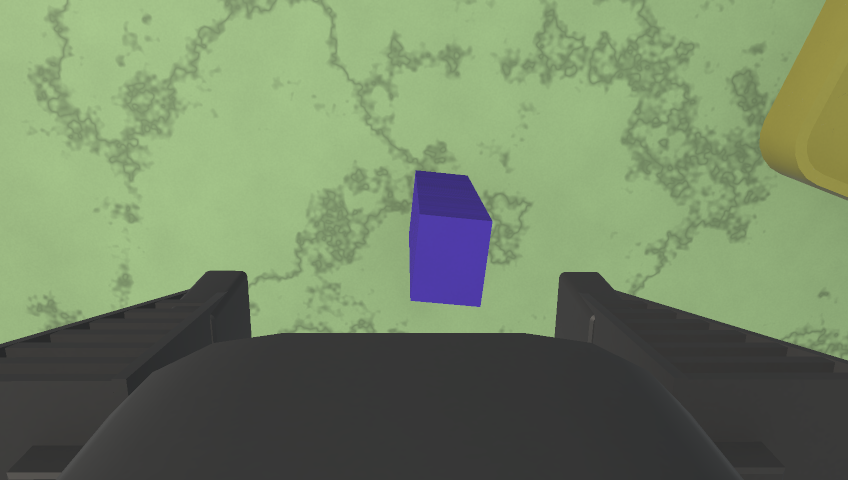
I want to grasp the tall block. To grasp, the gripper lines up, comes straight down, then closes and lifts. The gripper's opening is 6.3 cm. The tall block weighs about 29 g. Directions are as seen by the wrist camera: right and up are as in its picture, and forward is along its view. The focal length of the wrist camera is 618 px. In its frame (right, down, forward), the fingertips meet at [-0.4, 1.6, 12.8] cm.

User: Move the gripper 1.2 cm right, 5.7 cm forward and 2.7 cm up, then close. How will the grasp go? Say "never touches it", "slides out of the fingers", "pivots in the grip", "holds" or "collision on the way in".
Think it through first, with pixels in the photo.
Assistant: Open fingertips: [343, 201] and [554, 202]
Their height above the table: 4.5 cm
Way in: clear.
The fingers overlap it by 2.3 cm from their tips.
Width at the pads: 1.9 cm
Once gripped, the pads press on it head-on.
Weight: about 29 g
Center of mass: [443, 228], 0.9 cm horizontally from the middle of where it's gripped
The pads can hold that.
Answer: holds

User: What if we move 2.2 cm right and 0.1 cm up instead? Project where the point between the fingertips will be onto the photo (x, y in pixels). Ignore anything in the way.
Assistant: [508, 311]

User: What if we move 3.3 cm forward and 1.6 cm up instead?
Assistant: [408, 238]

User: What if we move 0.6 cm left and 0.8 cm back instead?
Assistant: [372, 320]

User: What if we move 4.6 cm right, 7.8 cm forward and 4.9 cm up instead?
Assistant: [549, 141]

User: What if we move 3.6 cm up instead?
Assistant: [404, 141]

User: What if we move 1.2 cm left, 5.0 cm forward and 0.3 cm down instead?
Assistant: [369, 305]
